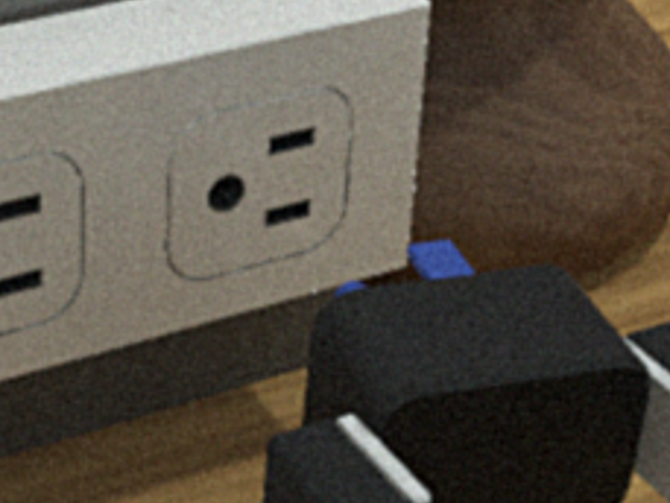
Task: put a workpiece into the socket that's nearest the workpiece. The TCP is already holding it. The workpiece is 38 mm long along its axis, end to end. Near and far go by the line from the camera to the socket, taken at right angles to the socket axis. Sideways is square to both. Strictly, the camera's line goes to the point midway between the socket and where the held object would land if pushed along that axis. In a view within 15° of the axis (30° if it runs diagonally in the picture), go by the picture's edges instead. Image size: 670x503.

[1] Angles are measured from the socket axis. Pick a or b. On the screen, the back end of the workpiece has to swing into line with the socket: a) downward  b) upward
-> b
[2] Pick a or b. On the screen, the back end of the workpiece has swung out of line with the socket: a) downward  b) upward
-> a
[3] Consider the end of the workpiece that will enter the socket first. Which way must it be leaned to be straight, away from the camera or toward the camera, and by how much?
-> Toward the camera, 6°
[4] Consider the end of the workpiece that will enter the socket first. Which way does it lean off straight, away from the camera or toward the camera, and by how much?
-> Away from the camera, 6°
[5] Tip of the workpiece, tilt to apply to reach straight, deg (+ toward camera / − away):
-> 6°
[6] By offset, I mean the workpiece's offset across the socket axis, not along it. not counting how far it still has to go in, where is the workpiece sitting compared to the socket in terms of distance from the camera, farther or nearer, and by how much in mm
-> farther, 5.3 mm
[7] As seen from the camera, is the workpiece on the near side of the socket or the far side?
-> far
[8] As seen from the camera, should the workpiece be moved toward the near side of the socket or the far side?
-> near
